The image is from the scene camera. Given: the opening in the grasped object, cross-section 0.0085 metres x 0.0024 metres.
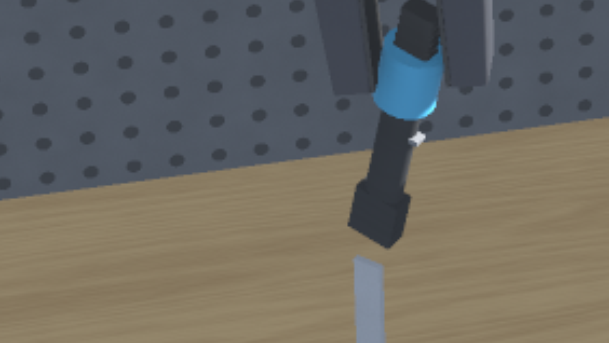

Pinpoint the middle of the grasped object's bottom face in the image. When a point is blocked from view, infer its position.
(374, 231)
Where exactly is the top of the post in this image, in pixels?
(368, 261)
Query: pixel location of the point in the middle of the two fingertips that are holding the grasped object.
(415, 72)
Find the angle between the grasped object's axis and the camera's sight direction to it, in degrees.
45°
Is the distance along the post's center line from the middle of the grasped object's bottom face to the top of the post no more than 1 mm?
no
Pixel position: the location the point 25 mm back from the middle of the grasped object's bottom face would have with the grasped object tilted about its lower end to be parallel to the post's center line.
(372, 151)
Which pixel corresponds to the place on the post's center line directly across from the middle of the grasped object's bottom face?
(367, 238)
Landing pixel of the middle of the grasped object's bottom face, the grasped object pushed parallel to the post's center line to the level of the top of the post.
(375, 254)
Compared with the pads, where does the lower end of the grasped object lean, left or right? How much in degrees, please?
left, 17°
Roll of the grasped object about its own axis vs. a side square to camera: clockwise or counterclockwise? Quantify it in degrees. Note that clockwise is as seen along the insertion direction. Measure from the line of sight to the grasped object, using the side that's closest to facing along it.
clockwise, 26°
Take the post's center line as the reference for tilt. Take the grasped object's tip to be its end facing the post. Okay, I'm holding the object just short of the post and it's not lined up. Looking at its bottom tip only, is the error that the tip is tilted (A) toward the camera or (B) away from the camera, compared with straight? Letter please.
B
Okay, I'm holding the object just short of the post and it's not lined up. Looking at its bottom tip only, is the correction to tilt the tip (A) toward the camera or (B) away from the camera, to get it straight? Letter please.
A
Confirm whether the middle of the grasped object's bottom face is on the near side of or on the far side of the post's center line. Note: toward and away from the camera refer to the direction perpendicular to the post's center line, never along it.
far side
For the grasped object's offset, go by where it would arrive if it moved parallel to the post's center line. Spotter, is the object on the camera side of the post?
No
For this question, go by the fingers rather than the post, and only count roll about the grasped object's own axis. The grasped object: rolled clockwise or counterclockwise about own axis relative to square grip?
clockwise
